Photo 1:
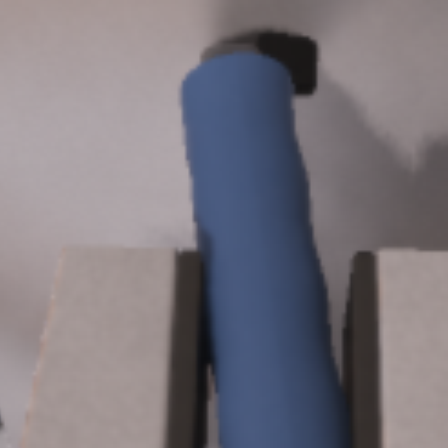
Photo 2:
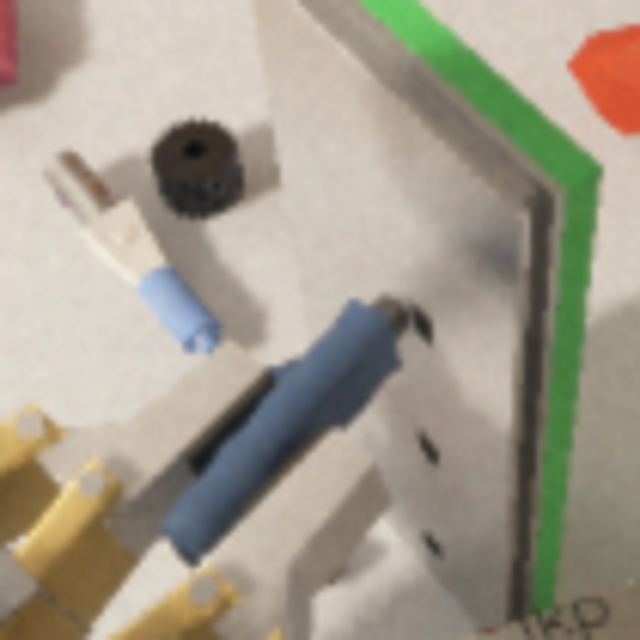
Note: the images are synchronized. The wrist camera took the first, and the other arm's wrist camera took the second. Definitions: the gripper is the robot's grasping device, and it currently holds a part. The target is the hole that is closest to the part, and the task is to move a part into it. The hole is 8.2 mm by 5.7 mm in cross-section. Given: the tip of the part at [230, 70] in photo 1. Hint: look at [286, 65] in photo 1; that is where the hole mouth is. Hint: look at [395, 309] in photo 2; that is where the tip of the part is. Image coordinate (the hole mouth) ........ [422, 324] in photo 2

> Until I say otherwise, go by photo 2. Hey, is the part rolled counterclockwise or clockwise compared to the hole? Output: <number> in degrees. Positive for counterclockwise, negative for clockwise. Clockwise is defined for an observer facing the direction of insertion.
0
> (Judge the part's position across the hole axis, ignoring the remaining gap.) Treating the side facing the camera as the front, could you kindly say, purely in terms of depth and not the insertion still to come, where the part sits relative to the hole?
Behind it
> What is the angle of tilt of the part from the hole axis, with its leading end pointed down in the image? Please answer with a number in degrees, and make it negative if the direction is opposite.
-16
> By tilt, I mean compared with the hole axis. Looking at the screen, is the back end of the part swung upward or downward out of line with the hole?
downward
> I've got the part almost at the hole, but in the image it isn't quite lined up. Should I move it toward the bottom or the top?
bottom
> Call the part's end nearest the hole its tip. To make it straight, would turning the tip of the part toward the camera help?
Yes
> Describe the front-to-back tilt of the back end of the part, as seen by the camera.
Leaning toward the camera
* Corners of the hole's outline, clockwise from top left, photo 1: [255, 29], [319, 37], [315, 99], [255, 91]
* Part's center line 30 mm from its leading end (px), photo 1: [272, 366]
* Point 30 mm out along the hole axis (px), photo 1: [232, 342]
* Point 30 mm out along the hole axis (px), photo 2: [269, 425]
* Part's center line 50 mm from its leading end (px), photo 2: [198, 545]
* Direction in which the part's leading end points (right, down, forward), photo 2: [0.58, -0.73, 0.35]
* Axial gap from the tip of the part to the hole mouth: 2 mm
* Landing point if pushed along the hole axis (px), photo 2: [403, 304]
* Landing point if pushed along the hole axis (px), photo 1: [233, 57]
